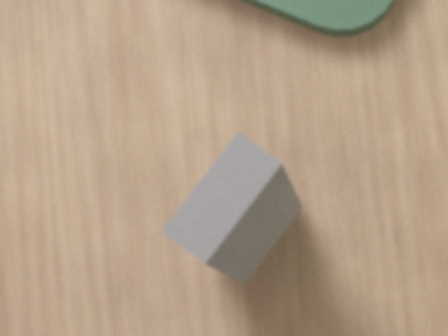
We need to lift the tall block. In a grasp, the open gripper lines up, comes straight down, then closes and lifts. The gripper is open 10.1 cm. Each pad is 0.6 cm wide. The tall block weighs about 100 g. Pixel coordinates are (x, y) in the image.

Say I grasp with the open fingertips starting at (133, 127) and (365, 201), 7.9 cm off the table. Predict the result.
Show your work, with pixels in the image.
Way in: clear.
The fingers overlap it by 3.9 cm from their tips.
Width at the pads: 2.3 cm
Once gripped, the pads press on it head-on.
Weight: about 100 g
Center of mass: (241, 217), 2.1 cm horizontally from the middle of where it's gripped
The pads can hold that.
Answer: It's held firmly, and lifts cleanly.
